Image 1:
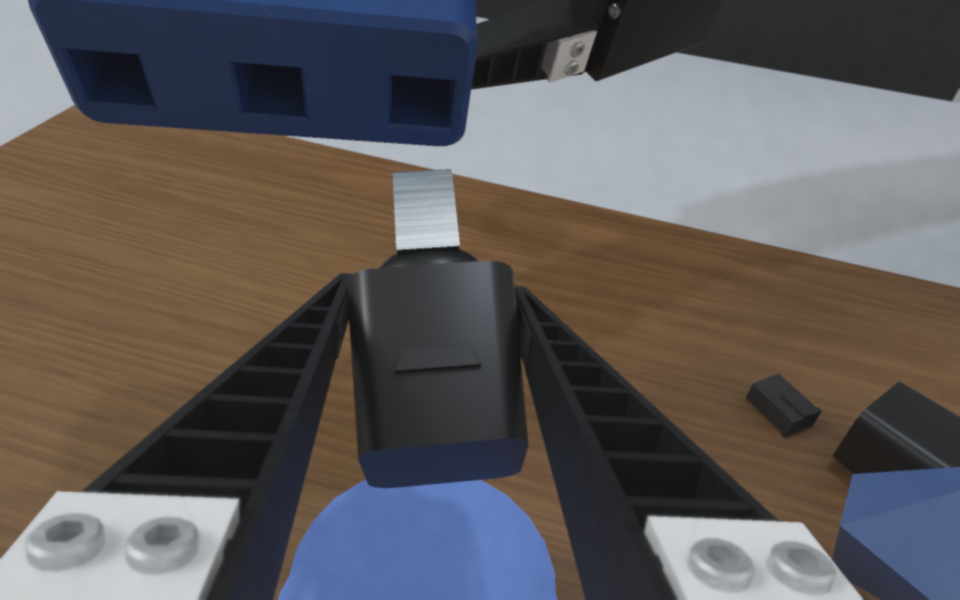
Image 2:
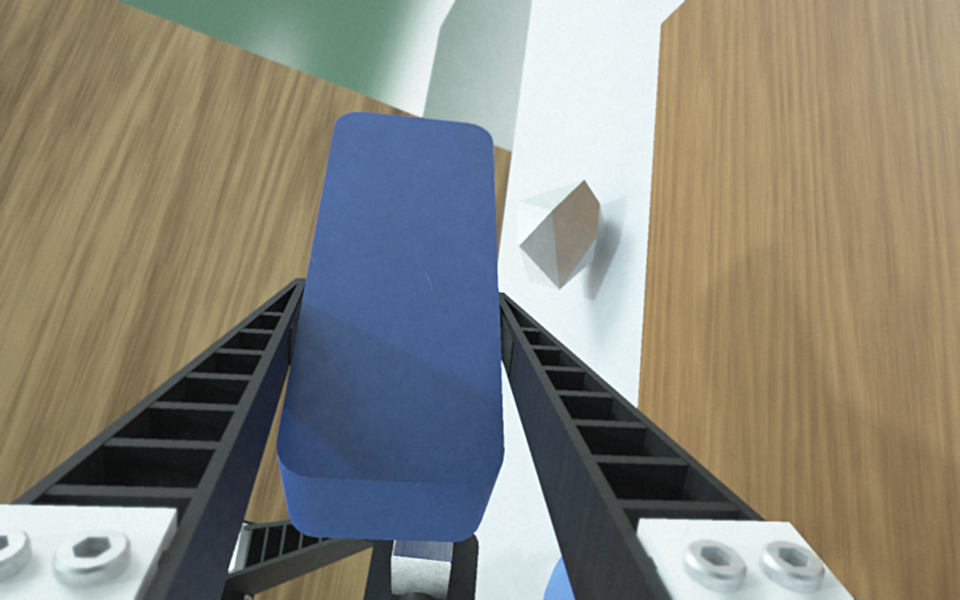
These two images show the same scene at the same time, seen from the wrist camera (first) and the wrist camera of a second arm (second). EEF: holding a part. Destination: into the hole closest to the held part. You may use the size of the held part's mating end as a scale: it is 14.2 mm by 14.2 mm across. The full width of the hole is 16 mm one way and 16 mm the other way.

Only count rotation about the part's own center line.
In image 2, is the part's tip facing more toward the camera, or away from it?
Toward

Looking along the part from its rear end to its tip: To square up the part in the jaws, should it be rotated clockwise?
Yes
